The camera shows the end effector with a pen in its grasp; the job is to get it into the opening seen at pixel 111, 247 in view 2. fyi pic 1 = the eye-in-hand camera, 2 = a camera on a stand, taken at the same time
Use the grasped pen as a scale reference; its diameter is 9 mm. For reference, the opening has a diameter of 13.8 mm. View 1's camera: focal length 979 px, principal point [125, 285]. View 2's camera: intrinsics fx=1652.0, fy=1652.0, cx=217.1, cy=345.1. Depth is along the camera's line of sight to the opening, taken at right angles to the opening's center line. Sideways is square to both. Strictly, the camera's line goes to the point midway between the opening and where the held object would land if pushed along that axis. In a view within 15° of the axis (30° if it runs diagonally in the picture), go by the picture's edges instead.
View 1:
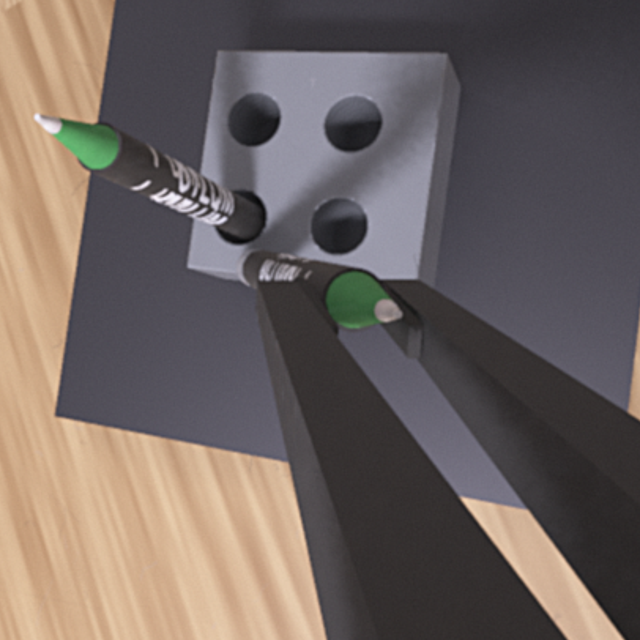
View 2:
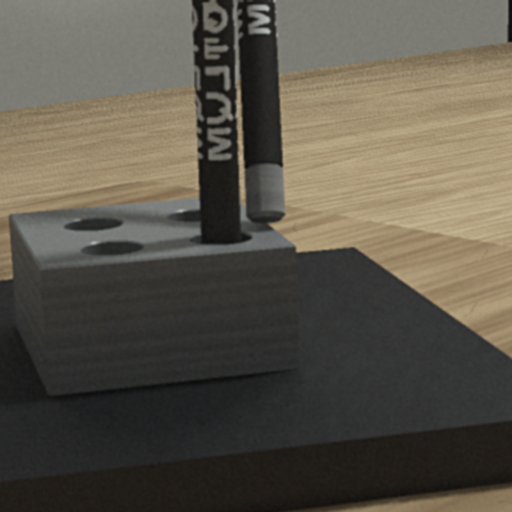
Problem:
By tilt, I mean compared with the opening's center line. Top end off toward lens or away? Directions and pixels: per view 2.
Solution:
away
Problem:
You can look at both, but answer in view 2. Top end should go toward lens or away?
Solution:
toward
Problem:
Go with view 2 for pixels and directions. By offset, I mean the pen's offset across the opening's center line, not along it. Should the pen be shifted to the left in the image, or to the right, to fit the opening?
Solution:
It should be shifted to the left.
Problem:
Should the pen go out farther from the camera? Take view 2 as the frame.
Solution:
No
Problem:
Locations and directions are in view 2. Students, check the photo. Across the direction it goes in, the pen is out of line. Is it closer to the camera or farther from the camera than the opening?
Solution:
Farther
